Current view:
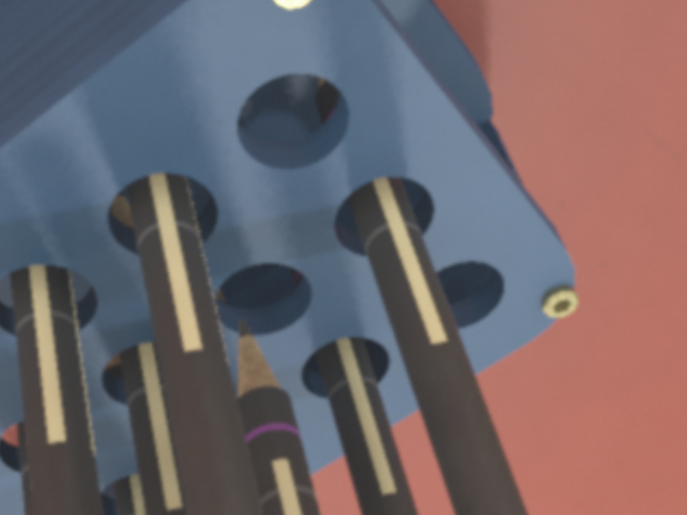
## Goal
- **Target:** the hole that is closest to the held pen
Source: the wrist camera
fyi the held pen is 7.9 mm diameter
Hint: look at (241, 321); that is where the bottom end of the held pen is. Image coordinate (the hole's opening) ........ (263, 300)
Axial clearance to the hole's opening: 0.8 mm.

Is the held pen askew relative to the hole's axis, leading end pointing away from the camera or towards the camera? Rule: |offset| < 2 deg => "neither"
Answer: neither
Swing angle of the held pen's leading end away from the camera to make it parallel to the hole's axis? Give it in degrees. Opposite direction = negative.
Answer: 0.0
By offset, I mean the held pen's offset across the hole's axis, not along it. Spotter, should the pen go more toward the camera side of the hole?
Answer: Yes
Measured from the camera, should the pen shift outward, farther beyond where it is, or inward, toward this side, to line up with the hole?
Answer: Inward
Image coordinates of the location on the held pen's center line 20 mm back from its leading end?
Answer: (267, 426)
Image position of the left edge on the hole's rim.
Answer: (214, 311)
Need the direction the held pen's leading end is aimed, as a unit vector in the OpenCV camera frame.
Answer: [-0.25, -0.79, 0.56]
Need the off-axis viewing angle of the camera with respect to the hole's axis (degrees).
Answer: 45.4
